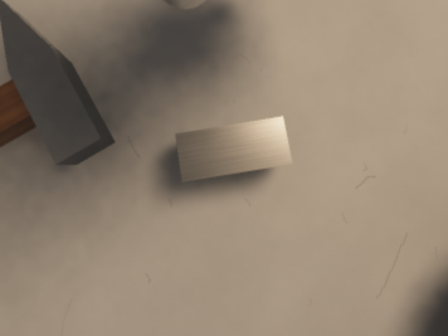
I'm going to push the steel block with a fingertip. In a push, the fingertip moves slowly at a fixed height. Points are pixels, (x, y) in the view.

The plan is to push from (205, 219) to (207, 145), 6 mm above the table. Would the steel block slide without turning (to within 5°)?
No
